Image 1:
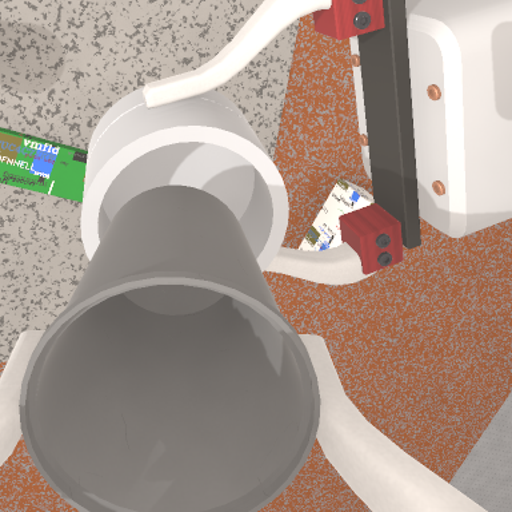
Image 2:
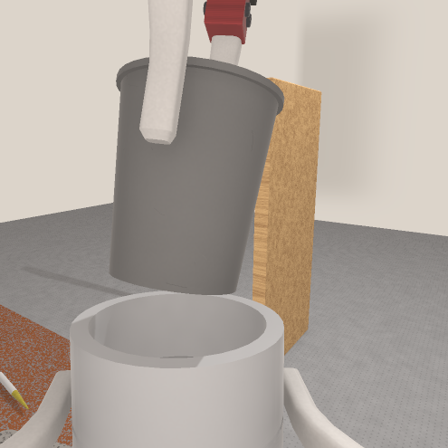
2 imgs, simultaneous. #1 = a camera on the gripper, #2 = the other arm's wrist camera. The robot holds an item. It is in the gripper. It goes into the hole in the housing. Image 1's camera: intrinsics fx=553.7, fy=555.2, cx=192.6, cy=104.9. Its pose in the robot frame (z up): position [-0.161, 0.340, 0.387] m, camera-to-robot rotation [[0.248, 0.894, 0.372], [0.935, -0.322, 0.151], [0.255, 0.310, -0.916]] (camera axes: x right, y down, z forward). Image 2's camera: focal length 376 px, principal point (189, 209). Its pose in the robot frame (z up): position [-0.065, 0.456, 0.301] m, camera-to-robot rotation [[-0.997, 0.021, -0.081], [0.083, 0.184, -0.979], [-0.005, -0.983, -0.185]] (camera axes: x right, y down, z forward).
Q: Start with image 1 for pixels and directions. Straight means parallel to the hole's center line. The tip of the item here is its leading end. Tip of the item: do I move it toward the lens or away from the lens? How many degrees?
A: Toward the lens, 9°
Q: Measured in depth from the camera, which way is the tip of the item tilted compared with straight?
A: Away from the camera
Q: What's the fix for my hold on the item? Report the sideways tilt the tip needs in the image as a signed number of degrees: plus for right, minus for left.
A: -5°
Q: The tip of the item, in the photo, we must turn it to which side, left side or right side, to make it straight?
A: left
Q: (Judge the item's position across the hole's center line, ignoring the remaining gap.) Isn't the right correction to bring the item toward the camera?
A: Yes
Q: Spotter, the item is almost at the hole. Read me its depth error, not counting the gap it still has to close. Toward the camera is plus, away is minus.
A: -1.6 mm
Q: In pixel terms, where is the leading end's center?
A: (174, 252)
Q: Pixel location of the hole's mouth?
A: (187, 223)
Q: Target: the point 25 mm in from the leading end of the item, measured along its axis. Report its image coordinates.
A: (173, 303)
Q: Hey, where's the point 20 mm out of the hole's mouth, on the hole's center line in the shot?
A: (196, 264)
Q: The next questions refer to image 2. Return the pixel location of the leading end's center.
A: (172, 279)
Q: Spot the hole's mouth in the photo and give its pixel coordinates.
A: (177, 318)
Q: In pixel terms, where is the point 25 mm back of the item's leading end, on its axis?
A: (184, 199)
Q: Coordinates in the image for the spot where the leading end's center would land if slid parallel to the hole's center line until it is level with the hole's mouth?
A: (173, 312)
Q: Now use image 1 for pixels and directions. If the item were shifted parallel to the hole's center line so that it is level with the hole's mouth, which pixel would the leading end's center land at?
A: (171, 231)
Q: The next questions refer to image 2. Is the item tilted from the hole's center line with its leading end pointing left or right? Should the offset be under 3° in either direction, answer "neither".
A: Left
